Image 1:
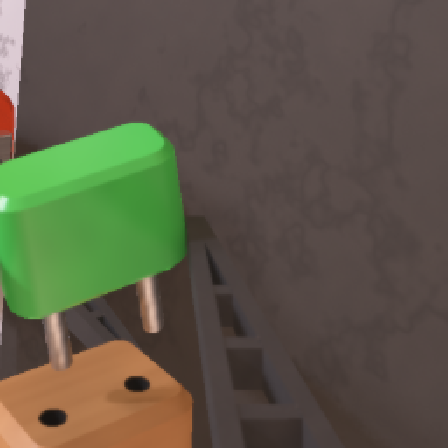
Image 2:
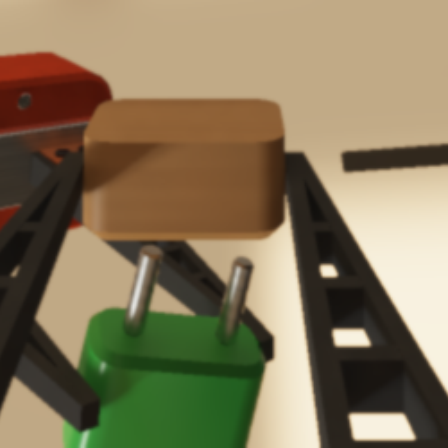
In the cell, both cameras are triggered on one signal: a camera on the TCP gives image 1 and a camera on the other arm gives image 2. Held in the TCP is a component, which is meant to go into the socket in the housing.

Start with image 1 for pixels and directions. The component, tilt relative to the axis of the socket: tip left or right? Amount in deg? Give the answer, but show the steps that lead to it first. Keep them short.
Tip at [109, 345]
30 mm back along its center line: [85, 203]
If it were straight, that would be at [114, 190]
The difference has a component of 28.1 px left
At about 5.24 px/mm, that's 28.1 / 5.24 = 5.4 mm
Its back end leans asin(5.4 / 30) = 10° that way, so its tip points right
Final answer: right, 10°

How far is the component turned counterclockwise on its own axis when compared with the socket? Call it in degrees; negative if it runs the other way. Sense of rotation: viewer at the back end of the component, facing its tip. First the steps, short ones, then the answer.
Across its tip, its midline runs from [51, 368] to [163, 322]
Matched to the socket, that would run from [57, 378] to [156, 314]
So it's rolled about 14° clockwise
Final answer: -14

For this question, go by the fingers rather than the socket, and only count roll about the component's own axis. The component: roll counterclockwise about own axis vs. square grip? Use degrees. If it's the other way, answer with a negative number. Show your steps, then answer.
Across its tip, its midline runs from [51, 368] to [163, 322]
Square in the fingers, that would run from [50, 352] to [168, 337]
So it's rolled about 21° counterclockwise
Final answer: 21

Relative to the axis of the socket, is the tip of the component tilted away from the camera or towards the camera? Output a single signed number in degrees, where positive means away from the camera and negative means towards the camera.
10

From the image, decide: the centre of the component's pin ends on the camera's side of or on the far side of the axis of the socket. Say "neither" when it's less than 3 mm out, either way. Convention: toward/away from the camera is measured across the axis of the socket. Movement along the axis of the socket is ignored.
neither

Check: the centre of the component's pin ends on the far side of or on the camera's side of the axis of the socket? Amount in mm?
far side, 2.1 mm
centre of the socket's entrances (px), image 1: [96, 400]
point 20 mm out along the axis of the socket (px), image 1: [100, 295]
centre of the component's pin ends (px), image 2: [199, 255]
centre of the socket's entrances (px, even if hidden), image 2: [185, 205]
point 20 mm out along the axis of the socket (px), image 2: [184, 310]
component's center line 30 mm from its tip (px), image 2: [162, 406]
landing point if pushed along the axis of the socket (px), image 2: [199, 206]
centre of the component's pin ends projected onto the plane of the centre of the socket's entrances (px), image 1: [107, 393]
